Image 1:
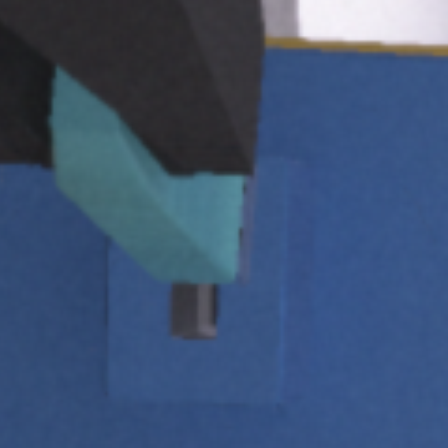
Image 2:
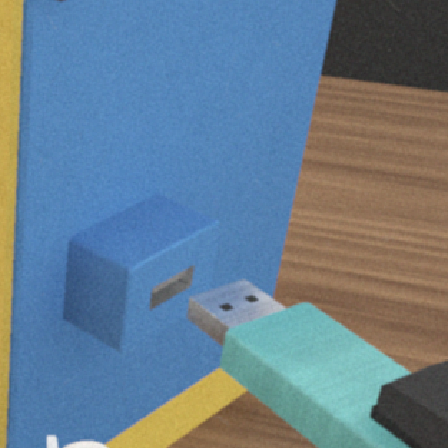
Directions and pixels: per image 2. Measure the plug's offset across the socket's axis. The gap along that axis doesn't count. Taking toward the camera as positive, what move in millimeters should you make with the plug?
-8.4 mm
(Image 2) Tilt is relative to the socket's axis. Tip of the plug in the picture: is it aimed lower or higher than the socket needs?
higher
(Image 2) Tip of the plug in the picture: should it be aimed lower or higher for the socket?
lower
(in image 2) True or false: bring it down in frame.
True
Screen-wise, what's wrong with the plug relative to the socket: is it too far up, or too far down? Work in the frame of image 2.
It's too far up on the screen.
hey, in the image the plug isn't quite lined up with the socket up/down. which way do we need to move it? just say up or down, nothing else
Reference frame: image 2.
down
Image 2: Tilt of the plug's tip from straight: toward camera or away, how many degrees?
Away, 11°
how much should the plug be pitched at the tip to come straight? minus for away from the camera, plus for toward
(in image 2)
+11°
